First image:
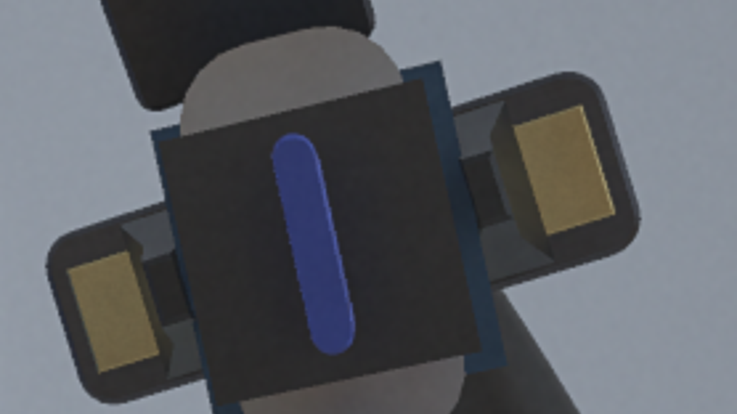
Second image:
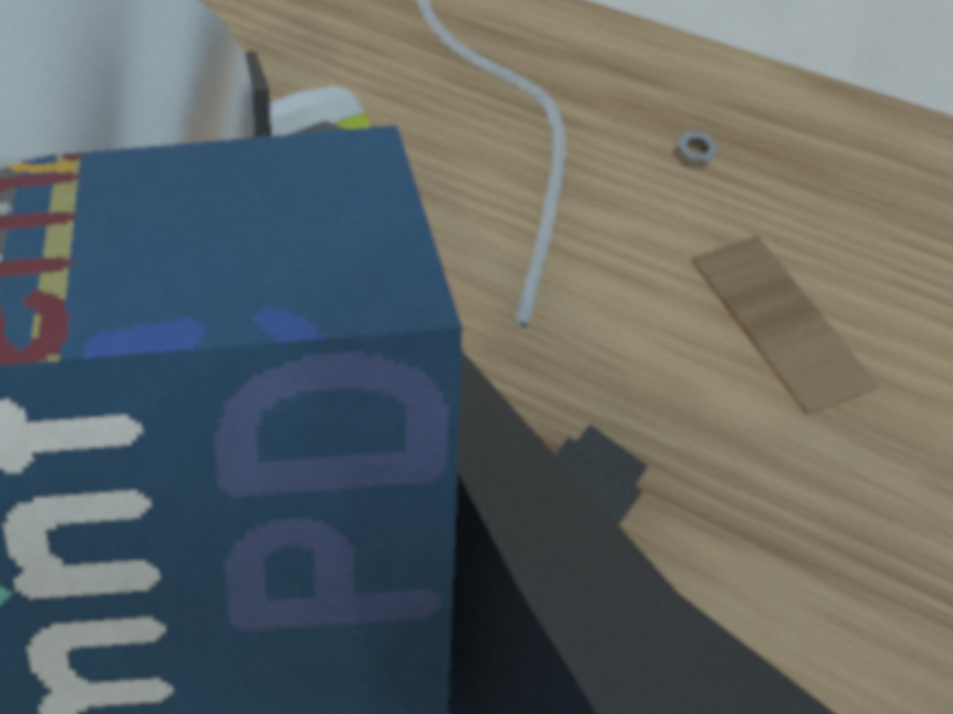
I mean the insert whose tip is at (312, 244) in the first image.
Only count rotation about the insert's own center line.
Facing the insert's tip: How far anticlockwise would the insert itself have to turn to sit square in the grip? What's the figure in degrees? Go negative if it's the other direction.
5
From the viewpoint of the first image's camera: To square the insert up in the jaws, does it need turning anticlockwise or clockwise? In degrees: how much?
5 degrees anticlockwise
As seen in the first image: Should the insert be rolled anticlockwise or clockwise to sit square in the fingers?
anticlockwise
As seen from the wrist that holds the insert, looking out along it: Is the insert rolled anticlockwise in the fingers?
yes
